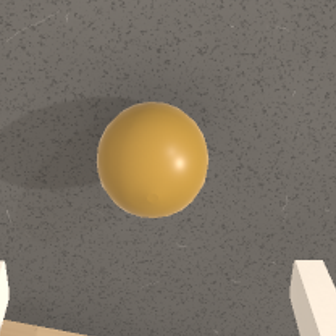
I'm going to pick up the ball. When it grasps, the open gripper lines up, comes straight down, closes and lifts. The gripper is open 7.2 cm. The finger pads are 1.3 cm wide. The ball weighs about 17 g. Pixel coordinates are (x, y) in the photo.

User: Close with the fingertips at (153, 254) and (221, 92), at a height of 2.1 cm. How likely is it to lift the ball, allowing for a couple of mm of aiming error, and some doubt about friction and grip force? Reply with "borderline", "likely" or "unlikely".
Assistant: borderline
